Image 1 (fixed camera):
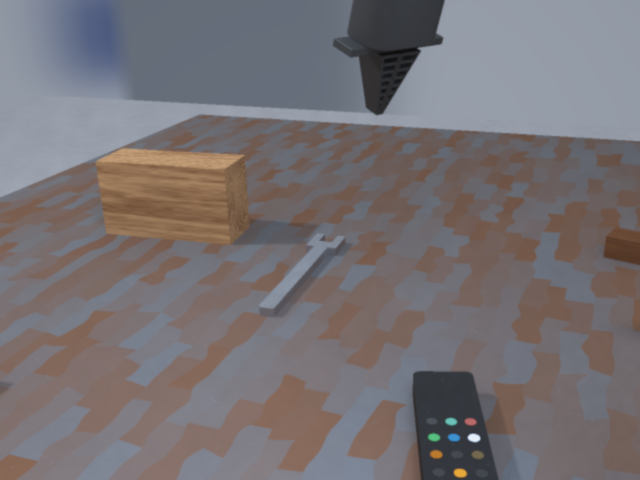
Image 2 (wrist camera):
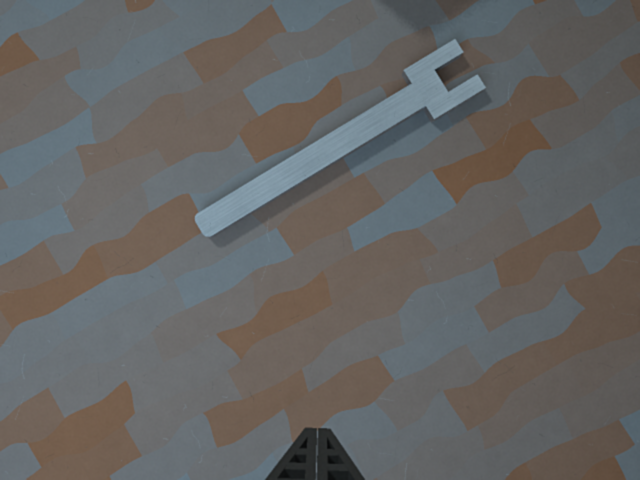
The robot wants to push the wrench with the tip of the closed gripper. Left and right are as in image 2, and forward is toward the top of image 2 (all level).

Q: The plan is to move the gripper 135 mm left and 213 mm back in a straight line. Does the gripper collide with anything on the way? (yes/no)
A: no
